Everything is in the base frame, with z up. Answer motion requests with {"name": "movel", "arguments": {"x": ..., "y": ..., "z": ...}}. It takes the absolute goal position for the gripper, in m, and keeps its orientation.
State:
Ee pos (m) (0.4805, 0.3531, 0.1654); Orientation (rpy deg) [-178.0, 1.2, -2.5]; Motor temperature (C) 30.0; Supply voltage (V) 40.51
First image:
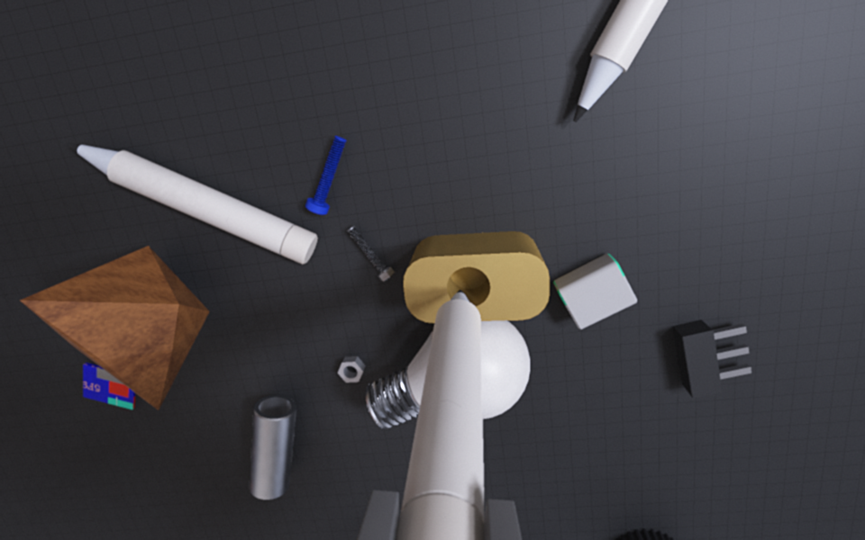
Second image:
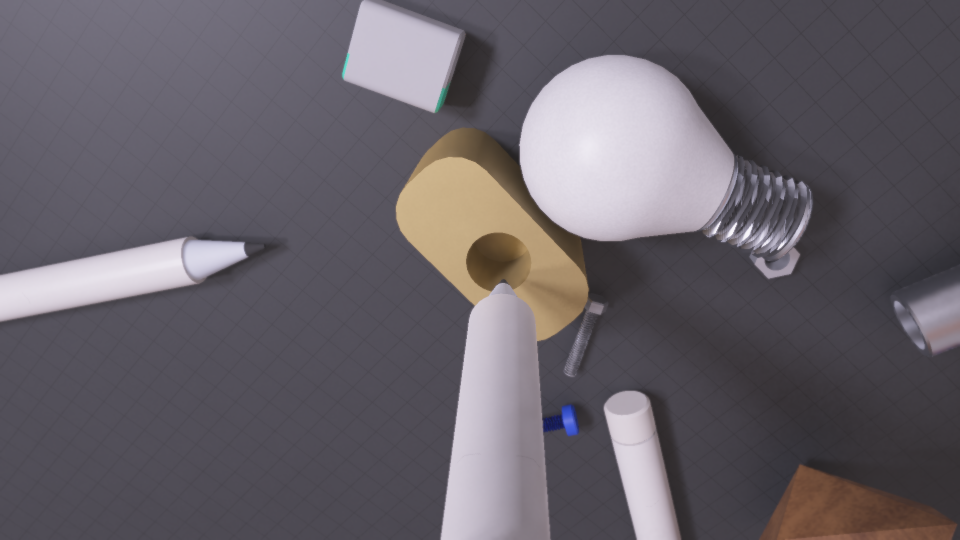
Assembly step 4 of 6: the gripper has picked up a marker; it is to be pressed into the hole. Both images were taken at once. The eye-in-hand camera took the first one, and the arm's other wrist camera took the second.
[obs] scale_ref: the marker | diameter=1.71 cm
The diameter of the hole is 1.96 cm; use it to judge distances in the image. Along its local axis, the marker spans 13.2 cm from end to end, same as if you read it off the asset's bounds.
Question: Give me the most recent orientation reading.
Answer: [-178.0, 1.2, -2.5]
